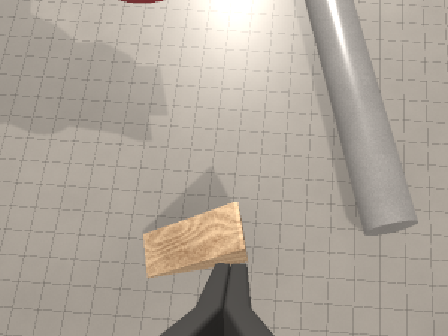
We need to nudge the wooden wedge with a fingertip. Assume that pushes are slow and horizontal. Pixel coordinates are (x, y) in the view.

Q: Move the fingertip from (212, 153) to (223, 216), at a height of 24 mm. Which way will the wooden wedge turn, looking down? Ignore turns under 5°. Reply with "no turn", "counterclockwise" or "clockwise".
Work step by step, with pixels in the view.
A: In the view, it goes mostly down.
The center of mass is at (207, 241). Projected to the push's height, it's at (204, 237).
The push's line passes right of the center of mass.
Pushing down, right of the center of mass, turns it clockwise.
Answer: clockwise
